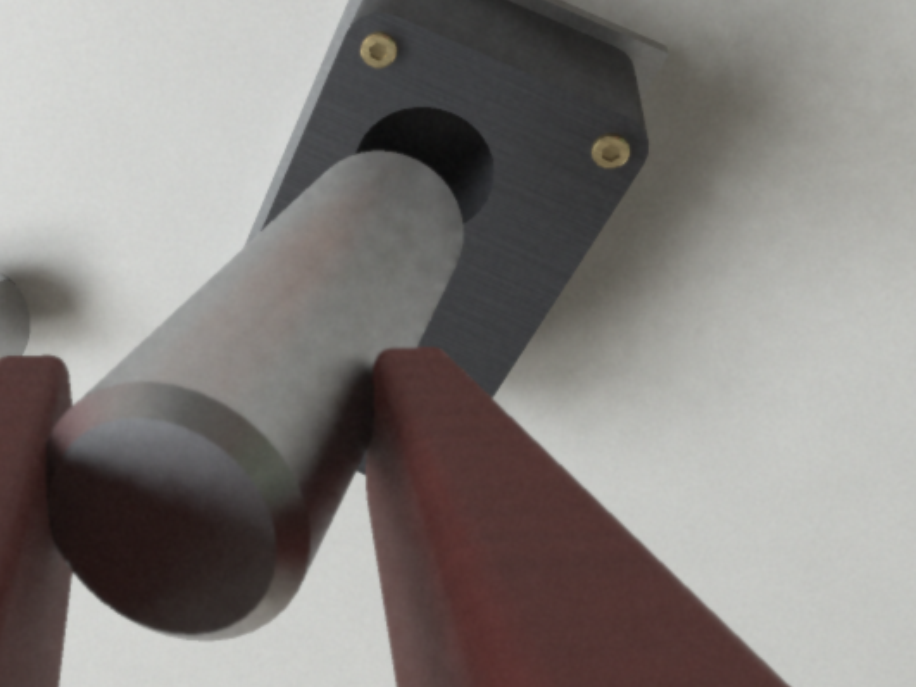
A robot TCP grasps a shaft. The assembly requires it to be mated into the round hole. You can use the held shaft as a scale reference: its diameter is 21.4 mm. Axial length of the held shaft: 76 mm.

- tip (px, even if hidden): x=384, y=226
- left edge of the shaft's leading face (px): x=322, y=209
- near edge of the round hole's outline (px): x=438, y=108
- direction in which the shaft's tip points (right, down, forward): [0.33, -0.32, 0.89]
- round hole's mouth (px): x=422, y=172
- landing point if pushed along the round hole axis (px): x=407, y=140
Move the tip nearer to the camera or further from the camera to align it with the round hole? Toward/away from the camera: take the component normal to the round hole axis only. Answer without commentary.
further
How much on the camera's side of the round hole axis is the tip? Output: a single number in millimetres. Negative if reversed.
4.8
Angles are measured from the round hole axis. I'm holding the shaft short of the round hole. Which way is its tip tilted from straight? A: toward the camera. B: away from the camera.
B
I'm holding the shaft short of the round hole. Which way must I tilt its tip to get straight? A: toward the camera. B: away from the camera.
A
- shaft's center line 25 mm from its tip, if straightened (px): x=357, y=327
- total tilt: 12 degrees
